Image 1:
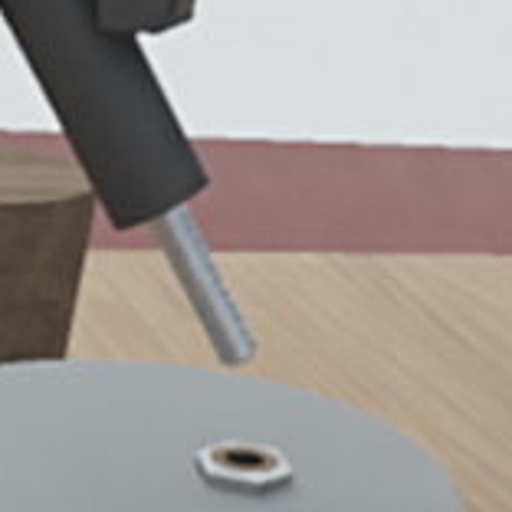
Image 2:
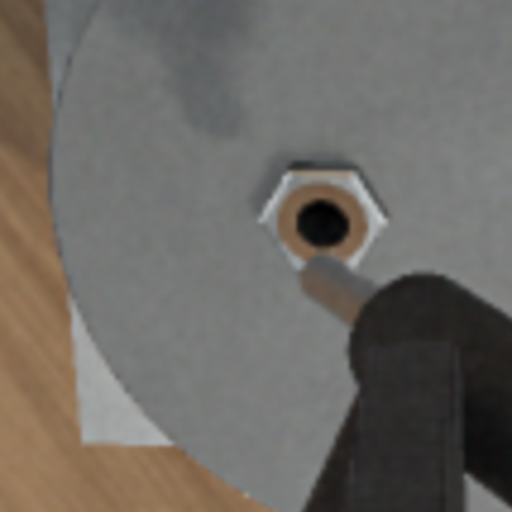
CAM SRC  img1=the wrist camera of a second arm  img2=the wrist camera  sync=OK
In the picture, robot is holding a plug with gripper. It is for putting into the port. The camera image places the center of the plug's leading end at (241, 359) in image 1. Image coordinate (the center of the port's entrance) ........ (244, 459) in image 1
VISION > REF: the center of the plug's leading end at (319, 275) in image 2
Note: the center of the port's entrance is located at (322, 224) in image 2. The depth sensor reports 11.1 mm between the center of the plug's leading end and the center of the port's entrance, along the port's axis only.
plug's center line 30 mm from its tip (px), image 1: (105, 95)
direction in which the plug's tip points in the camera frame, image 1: [0.45, 0.84, 0.30]
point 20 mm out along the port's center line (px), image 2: (285, 331)
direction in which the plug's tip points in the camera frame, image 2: [-0.48, -0.28, 0.83]
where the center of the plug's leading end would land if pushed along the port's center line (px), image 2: (338, 218)
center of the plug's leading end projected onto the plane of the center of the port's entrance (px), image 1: (230, 458)
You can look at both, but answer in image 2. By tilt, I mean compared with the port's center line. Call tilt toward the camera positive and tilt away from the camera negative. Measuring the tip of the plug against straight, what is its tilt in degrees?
-18°
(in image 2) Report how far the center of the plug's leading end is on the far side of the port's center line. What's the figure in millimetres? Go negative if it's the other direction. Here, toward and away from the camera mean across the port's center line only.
-1.0
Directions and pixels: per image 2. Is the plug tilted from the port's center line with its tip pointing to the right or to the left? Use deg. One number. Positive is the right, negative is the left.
-27
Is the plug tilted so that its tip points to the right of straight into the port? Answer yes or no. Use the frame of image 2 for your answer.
no
